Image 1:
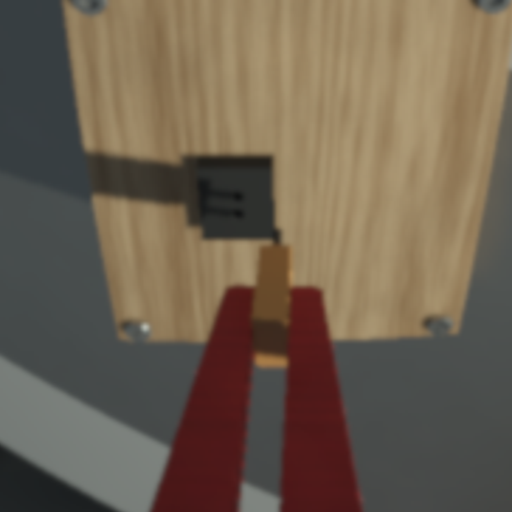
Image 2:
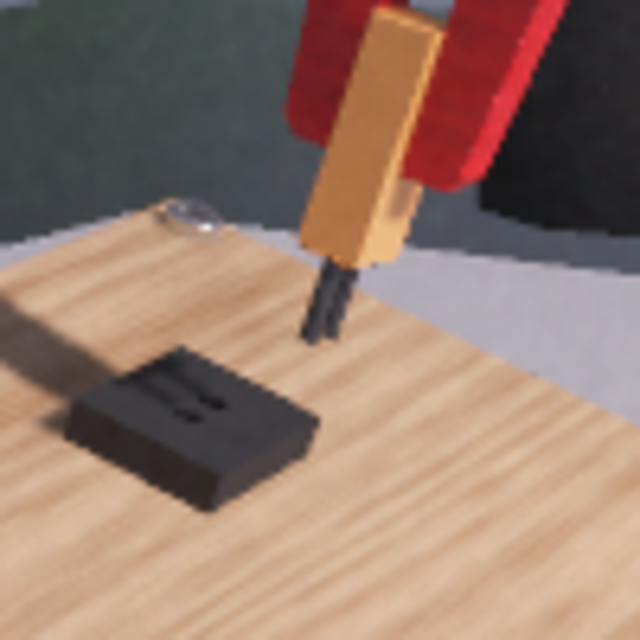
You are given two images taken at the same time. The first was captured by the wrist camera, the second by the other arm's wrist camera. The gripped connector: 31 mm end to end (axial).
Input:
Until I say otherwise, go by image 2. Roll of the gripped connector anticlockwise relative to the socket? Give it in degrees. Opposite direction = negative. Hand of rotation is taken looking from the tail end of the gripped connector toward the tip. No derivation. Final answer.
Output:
1
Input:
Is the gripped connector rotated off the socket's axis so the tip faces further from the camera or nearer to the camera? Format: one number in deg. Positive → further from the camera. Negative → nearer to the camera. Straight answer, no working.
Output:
-11
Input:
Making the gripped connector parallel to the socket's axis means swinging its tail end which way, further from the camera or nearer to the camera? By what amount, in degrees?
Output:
11 deg nearer
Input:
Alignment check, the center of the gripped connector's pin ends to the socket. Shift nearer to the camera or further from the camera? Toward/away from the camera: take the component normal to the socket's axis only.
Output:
further
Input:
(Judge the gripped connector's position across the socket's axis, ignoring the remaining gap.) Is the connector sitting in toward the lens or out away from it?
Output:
in
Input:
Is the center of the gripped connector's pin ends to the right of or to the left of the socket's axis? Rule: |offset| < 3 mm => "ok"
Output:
right
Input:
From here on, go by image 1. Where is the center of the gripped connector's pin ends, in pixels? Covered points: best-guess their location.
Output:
[278, 242]
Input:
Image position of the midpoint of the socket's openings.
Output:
[236, 205]
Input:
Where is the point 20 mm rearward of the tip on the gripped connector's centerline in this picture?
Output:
[273, 305]
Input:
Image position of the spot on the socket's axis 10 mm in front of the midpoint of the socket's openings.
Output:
[236, 239]
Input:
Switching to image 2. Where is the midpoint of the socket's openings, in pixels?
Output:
[200, 407]
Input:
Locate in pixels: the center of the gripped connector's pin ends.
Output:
[317, 339]
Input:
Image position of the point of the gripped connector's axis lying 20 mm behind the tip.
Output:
[386, 134]
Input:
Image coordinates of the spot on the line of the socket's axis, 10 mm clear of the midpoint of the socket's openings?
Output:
[231, 314]
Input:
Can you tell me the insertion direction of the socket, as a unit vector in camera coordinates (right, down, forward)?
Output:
[-0.26, 0.87, 0.42]
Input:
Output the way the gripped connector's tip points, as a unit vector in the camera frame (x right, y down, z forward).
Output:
[-0.29, 0.92, 0.25]
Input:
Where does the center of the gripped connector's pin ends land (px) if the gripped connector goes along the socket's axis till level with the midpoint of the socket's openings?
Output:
[280, 446]
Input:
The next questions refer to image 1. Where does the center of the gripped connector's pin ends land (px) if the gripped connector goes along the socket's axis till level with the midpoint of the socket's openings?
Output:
[277, 204]
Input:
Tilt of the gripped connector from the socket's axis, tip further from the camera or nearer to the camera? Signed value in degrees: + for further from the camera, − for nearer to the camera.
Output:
10
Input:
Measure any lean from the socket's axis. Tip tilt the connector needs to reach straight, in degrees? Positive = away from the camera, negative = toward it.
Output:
-10°
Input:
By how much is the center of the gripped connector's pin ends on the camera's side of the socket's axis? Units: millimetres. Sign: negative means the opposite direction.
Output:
0.6
